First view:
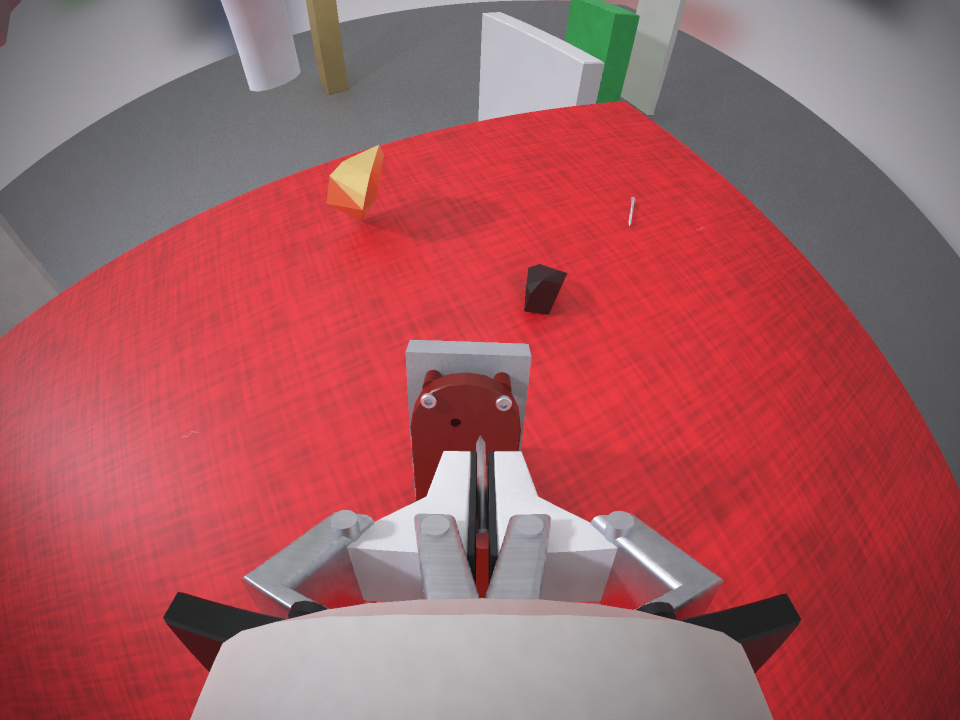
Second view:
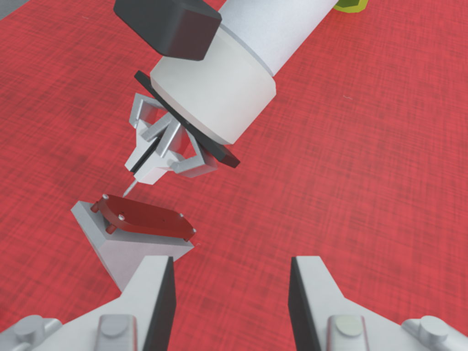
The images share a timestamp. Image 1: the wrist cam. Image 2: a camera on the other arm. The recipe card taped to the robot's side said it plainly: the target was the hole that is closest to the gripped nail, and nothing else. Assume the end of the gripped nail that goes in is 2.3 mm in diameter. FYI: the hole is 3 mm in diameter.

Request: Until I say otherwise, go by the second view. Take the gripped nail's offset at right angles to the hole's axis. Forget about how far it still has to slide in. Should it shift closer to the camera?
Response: Yes
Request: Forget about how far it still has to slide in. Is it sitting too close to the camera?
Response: No
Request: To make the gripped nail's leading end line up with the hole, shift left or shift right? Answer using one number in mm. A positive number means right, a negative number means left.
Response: 6
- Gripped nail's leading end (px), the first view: [480, 435]
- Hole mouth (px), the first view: [455, 422]
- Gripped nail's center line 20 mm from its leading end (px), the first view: [481, 487]
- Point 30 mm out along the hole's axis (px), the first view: [448, 502]
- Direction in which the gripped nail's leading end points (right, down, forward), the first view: [-0.02, -0.42, 0.91]
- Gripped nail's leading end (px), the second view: [122, 197]
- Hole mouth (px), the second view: [122, 211]
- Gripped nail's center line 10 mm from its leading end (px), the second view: [131, 186]
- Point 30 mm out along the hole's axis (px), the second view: [151, 178]
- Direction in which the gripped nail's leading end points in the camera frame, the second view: [-0.65, 0.75, 0.10]
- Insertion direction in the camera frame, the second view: [-0.68, 0.73, 0.08]
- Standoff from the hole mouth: 7 mm
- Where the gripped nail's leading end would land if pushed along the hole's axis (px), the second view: [116, 204]
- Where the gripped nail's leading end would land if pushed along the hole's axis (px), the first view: [480, 421]
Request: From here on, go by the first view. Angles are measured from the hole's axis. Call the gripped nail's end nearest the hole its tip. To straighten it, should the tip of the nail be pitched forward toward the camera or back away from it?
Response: The tip should be pitched forward toward the camera.
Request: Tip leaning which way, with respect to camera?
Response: Away from the camera.
